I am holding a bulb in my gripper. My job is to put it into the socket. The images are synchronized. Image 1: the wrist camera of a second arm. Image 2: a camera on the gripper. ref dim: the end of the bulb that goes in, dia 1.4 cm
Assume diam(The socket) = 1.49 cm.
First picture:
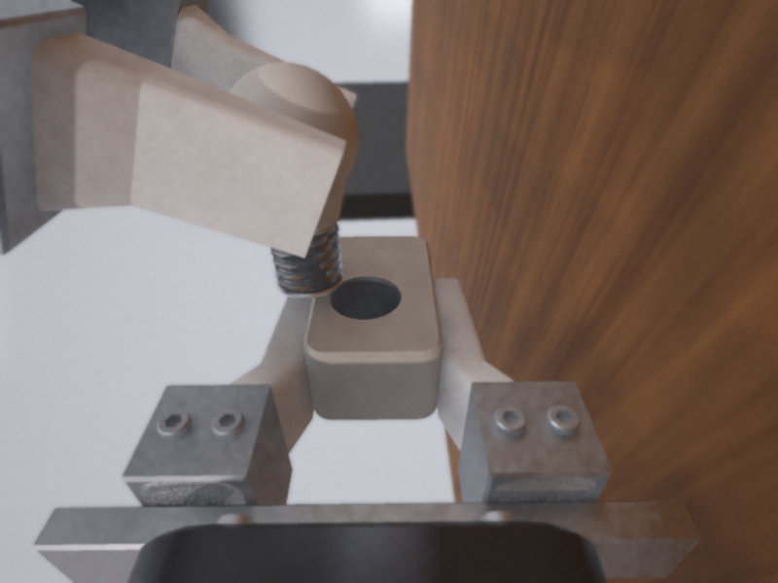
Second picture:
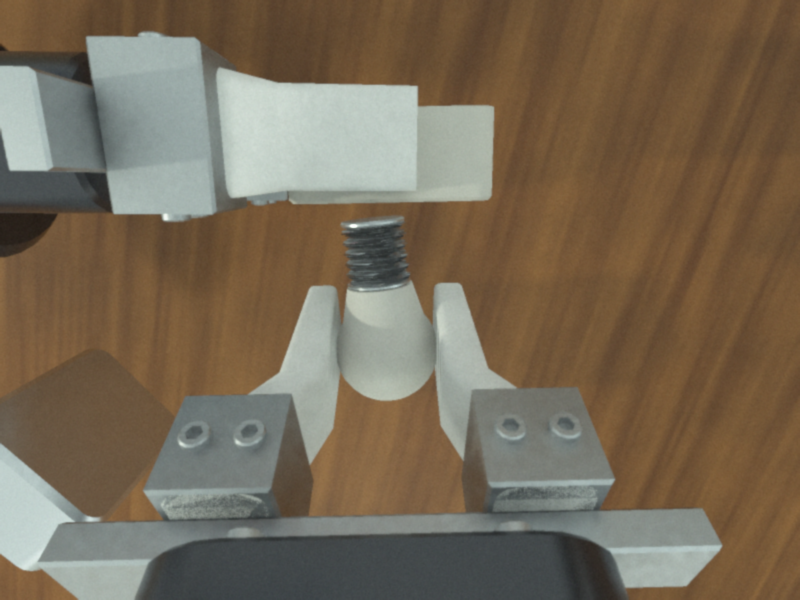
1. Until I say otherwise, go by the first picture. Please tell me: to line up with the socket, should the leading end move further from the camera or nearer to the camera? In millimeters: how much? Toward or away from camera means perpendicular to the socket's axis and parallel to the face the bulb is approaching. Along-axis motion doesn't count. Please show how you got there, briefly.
The first picture: leading end at [310, 282], socket at [365, 296]
The second picture: leading end at [372, 219], socket at [371, 200]
Let g be the gap along the axis, d the offset away from the first picture's camera, and s the offset to the right in the first picture
s ≈ -11.0 mm
In the first picture it looks 3.5 mm out along the axis: 0.8 g + 0.6 d + 0.04 s = 3.5
In the second picture it looks 0.1 mm across the axis (right is positive): 0.98 d + 0.2 s = 0.1
Solving: g = 3.2 mm, d = 2.3 mm
Final answer: Nearer, 2.3 mm
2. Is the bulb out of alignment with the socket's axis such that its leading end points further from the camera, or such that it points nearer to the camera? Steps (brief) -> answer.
If it were straight, the bulb would be seen about 56° from end-on
It's seen about 60° from end-on
Its rear end leans 60 - 56 = 4° further from the camera, so its leading end points nearer to the camera
Final answer: Nearer
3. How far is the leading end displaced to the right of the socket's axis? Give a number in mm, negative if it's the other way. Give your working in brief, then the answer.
Leading end at [310, 282], socket at [365, 296]
Gap along the axis ≈ 3.3 mm
Pushed straight in, it lands at [312, 295]
Its miss has a component of 53.1 px to the left
Scale that way ≈ 4.82 px/mm
Offset = 53.1 / 4.82 = 11.0 mm
Final answer: -11.0
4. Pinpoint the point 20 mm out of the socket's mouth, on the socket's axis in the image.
[361, 208]
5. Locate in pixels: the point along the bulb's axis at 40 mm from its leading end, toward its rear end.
[281, 63]
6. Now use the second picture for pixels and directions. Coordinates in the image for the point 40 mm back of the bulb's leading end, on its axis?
[392, 394]
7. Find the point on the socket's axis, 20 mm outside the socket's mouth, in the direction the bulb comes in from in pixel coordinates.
[374, 285]
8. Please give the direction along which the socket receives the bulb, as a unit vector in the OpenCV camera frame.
[-0.02, -0.96, -0.26]
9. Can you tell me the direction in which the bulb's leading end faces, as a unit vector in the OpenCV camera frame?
[-0.10, -0.96, -0.25]
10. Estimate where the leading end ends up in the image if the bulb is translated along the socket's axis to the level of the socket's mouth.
[371, 203]
